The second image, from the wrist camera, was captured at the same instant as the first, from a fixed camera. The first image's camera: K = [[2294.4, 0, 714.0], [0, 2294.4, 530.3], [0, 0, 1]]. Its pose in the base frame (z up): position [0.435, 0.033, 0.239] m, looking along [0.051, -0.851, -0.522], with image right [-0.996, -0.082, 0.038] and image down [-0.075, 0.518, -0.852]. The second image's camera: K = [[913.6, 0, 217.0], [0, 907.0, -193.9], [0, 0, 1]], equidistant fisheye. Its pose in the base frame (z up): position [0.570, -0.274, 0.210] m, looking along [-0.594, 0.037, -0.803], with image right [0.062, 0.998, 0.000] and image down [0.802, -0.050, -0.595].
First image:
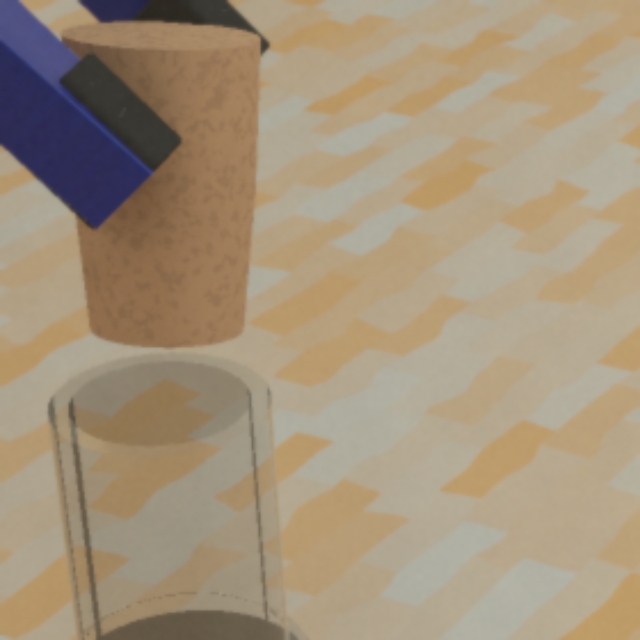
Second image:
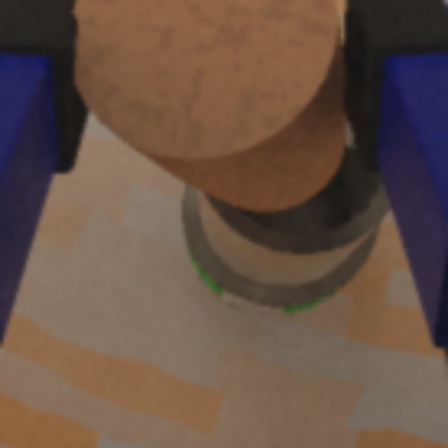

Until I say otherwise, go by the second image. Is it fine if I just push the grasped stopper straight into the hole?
Not yet. Tilt the grasped stopper's top 11° to the right and 4° away from the viewer, pivoting on its tip. Shift the grasped stopper 5.5 mm to the right and 1.7 mm away from the viewer. Then slide it straight in.
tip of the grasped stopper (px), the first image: [167, 328]
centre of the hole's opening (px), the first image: [160, 402]
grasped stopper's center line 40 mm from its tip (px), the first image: [162, 55]
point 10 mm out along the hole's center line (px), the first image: [154, 342]
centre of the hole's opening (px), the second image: [302, 151]
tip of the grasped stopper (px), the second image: [267, 136]
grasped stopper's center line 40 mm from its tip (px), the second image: [205, 36]
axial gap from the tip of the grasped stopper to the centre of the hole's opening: 9.4 mm
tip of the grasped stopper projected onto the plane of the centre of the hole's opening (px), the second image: [264, 152]
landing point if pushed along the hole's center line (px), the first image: [172, 384]
